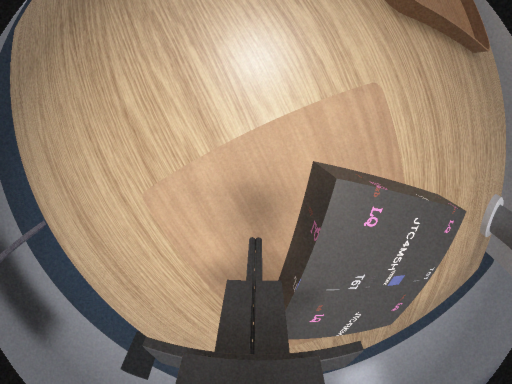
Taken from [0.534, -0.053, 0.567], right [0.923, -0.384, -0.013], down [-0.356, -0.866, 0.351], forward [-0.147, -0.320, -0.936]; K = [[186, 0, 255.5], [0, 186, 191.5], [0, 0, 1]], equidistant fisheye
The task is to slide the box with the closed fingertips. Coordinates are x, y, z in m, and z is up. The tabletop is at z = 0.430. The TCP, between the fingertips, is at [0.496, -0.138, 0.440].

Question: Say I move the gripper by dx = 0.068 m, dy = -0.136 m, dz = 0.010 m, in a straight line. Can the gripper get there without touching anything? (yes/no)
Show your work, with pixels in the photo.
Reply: Path of the gripper's tip: [255, 242] to [350, 307]
Height above the table: 0.010 m to 0.020 m
After 0.024 m, a finger hits the box at [294, 292].
Answer: no
